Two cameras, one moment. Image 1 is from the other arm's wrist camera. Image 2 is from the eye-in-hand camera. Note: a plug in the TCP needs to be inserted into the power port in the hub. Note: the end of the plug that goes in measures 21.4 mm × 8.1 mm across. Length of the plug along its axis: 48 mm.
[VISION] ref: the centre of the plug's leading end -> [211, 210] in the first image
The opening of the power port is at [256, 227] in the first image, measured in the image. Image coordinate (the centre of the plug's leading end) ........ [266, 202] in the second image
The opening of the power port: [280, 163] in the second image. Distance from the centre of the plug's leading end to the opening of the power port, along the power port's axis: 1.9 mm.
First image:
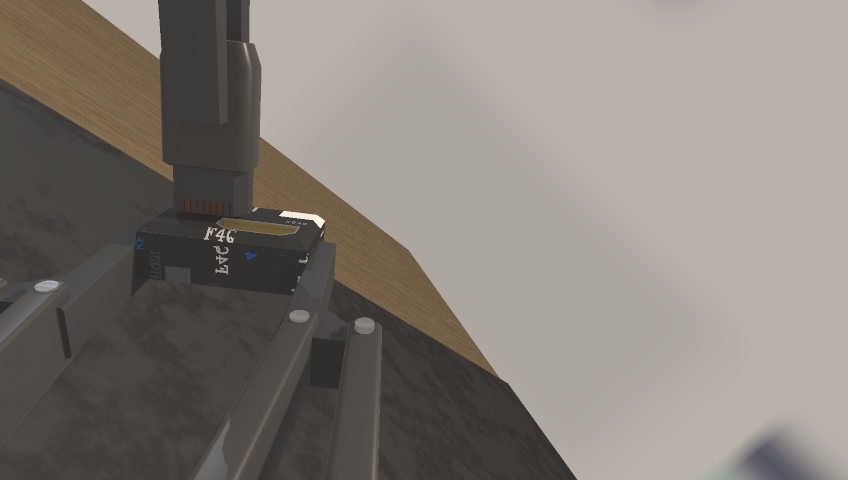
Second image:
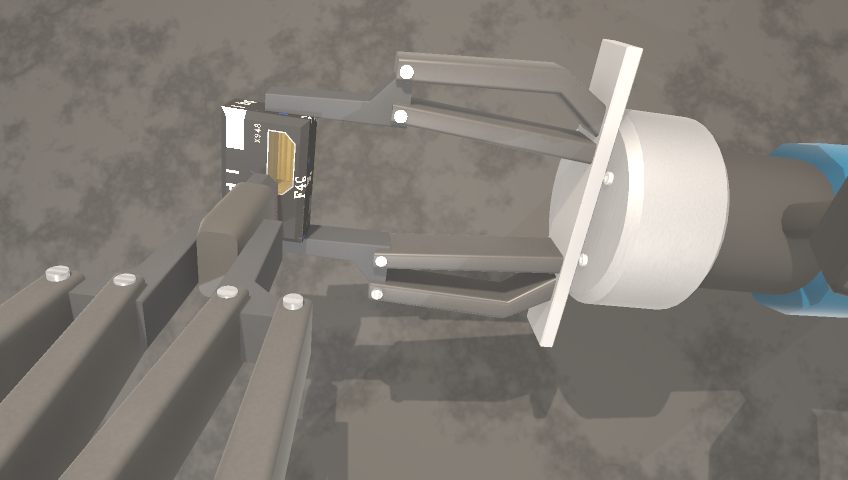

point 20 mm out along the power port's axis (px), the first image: [259, 158]
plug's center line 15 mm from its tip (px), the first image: [212, 160]
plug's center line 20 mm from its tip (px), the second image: [249, 225]
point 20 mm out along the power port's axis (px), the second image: [264, 182]
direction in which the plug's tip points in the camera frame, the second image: [0.02, -0.43, 0.90]
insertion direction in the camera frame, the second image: [0.02, -0.42, 0.91]
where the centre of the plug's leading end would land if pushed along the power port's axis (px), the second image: [267, 200]
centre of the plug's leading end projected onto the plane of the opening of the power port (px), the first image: [211, 216]

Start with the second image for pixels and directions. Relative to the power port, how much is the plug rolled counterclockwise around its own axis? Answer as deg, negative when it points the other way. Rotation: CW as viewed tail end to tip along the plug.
1.4

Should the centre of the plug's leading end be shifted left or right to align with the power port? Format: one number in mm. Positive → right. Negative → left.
6.1

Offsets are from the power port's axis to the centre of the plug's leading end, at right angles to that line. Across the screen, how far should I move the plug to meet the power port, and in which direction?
6.1 mm to the right

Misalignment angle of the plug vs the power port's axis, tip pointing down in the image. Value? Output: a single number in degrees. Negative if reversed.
-0.2

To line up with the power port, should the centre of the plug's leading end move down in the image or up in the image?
up

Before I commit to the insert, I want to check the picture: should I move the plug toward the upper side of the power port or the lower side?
Move it toward the upper side in the picture.

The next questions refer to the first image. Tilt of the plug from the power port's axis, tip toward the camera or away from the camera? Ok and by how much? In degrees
0.1 deg toward
